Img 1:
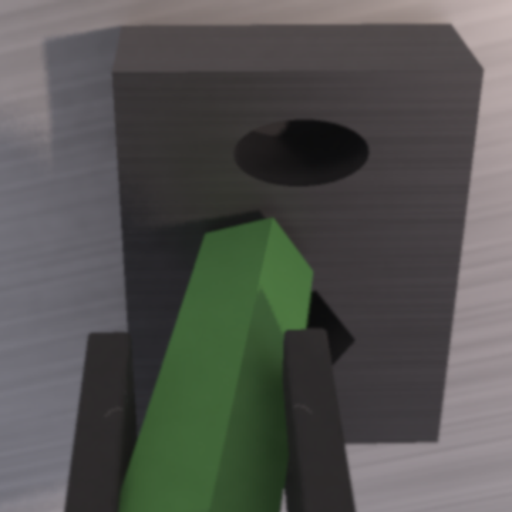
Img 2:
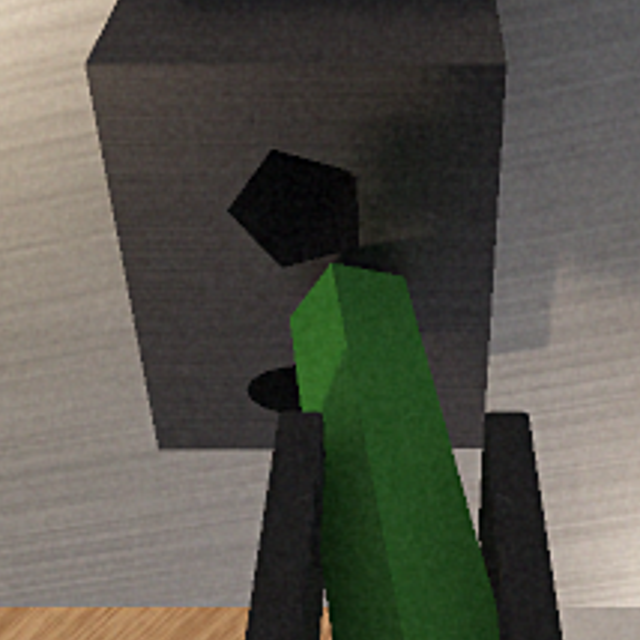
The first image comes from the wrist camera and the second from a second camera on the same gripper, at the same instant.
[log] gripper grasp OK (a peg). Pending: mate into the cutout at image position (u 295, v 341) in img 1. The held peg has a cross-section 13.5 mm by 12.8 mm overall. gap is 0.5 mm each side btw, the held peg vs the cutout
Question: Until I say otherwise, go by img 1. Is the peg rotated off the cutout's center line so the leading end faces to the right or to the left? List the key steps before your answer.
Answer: Leading end at (253,266)
30 mm back along its center line: (219,415)
If it were straight, that would be at (267,413)
The difference has a component of 48.2 px to the left
At about 10.45 px/mm, that's 48.2 / 10.45 = 4.6 mm
Its back end leans asin(4.6 / 30) = 9° that way, so its leading end points to the right
Answer: Right
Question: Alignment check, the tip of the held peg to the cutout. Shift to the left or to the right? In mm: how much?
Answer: 3.9 mm right
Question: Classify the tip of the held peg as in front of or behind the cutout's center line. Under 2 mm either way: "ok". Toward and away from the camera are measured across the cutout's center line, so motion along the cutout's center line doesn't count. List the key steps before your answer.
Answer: Img 1: leading end at (253,266), cutout at (295,341)
Img 2: leading end at (353,310), cutout at (299,210)
Let g be the gap along the axis, d the offset away from img 1's camera, and s the offset to the right in img 1
s ≈ -3.9 mm
In img 1 it looks -9.4 mm out along the axis: 0.53 g + 0.85 d + 0.02 s = -9.4
In img 2 it looks 10.0 mm out along the axis: 0.52 g - 0.81 d + 0.25 s = 10.0
Solving: g = 2.0 mm, d = -12.2 mm
Answer: In front
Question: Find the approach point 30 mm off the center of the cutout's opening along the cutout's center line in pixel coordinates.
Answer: (317,494)
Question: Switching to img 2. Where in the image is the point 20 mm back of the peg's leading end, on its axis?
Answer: (377,428)
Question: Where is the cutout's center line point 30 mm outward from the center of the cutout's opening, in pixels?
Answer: (274,394)
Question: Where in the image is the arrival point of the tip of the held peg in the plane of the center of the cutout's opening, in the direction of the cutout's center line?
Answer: (353,300)
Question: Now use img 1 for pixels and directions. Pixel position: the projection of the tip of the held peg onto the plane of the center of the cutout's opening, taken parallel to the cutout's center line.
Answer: (253,259)
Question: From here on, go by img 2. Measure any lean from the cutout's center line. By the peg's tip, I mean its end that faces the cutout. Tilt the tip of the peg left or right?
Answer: Right
